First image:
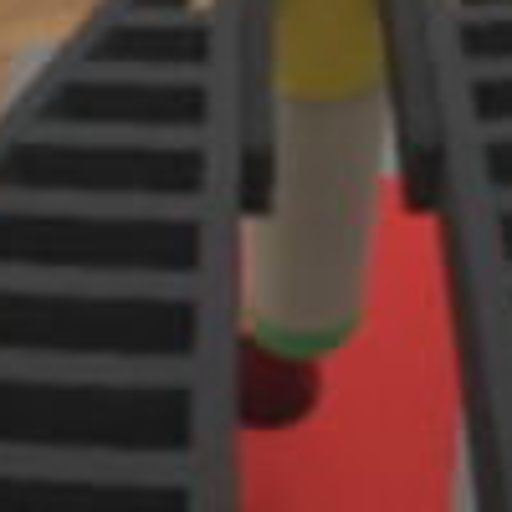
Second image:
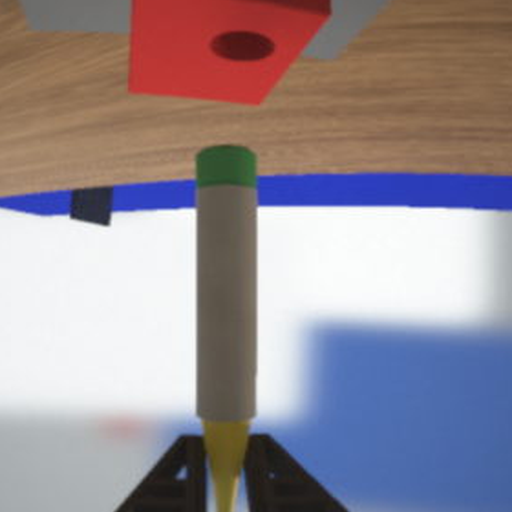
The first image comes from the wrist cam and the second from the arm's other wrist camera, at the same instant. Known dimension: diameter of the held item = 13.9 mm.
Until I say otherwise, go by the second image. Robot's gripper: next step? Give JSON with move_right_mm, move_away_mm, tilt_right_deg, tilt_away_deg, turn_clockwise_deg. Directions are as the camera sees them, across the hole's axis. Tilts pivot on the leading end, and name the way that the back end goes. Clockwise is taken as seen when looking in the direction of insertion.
{"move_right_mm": 3.0, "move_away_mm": 1.9, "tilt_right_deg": -3, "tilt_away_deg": 0, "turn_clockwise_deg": 0}
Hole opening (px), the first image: (264, 380)
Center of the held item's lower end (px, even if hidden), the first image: (302, 312)
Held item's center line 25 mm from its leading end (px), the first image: (308, 222)
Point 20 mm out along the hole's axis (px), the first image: (273, 326)
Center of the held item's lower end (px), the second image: (226, 152)
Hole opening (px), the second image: (242, 47)
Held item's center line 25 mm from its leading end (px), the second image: (226, 261)
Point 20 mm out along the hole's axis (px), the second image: (240, 120)
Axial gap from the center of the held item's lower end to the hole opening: 29 mm
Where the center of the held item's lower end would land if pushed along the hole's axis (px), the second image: (230, 43)
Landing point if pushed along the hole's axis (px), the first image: (287, 391)
